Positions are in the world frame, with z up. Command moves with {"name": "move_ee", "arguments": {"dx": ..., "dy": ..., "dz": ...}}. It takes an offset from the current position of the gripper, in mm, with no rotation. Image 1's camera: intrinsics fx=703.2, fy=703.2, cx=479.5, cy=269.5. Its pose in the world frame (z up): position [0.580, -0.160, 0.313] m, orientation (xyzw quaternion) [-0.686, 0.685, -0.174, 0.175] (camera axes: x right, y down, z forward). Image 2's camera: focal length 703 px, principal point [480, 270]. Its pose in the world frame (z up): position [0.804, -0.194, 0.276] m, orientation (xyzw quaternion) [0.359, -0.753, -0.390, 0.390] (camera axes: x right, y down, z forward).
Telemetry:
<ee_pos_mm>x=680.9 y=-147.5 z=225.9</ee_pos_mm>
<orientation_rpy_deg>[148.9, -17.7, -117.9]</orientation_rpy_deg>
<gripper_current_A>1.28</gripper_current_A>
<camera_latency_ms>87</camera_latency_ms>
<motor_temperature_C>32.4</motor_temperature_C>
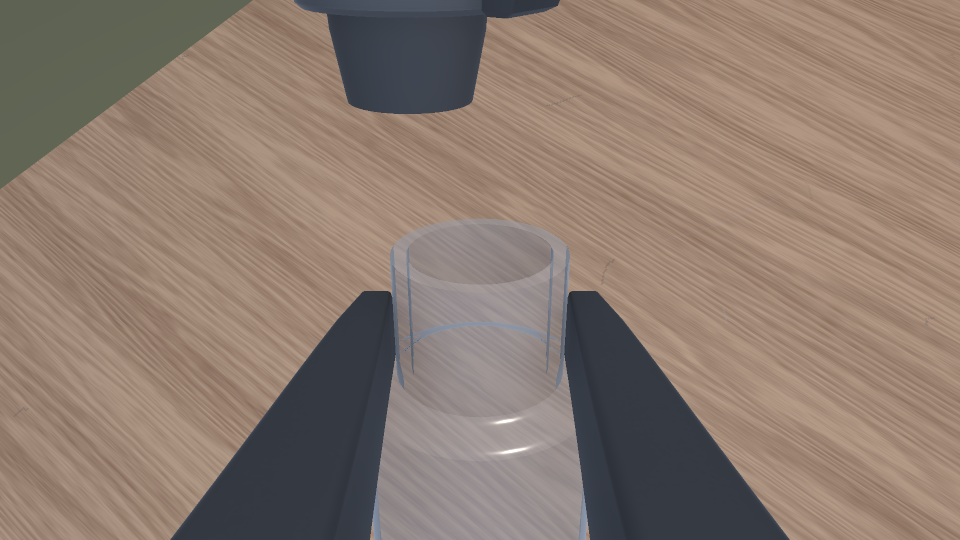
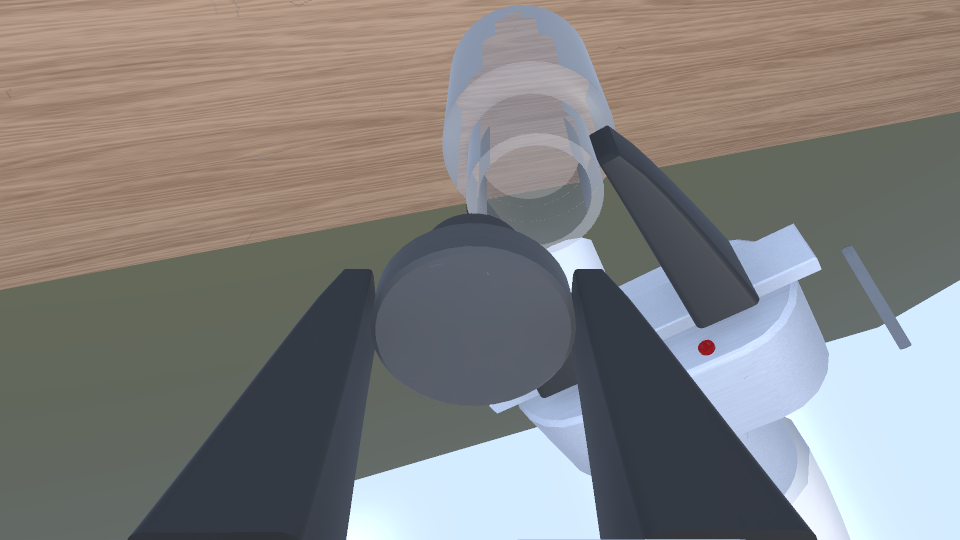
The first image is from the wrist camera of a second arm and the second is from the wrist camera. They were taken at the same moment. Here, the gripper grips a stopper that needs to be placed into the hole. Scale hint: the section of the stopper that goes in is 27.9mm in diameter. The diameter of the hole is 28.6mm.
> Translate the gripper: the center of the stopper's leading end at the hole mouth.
{"name": "move_ee", "arguments": {"dx": -22.5, "dy": -13.0, "dz": -17.9}}
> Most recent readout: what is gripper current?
1.28 A
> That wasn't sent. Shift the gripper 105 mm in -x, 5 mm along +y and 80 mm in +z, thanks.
{"name": "move_ee", "arguments": {"dx": -105.0, "dy": 5.0, "dz": 80.0}}
